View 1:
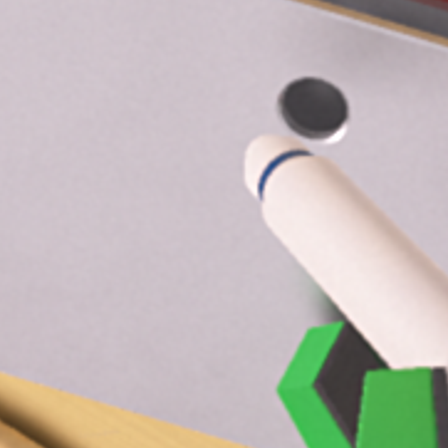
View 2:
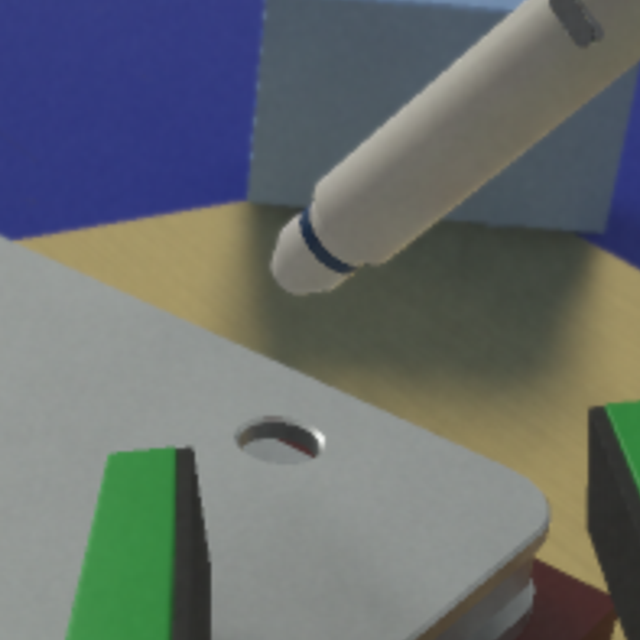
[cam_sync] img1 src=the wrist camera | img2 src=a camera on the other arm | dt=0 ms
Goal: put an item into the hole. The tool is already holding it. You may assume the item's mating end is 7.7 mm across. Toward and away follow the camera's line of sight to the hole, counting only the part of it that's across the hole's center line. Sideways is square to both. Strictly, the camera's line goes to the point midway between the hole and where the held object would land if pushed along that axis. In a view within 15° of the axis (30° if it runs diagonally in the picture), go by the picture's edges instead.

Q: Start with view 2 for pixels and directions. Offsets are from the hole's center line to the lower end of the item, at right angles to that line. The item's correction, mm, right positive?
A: 1.0 mm
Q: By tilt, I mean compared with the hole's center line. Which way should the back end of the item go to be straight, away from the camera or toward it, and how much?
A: Away from the camera, 19 degrees.
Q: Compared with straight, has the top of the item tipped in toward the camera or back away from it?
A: It has tipped 19 degrees in toward the camera.
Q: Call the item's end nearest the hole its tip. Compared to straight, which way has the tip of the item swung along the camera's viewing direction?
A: Away from the camera
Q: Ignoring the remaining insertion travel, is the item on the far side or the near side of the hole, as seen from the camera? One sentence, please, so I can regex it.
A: It is on the far side.
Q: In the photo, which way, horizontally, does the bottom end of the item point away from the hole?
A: Left
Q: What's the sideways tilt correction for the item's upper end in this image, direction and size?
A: Left, 34°
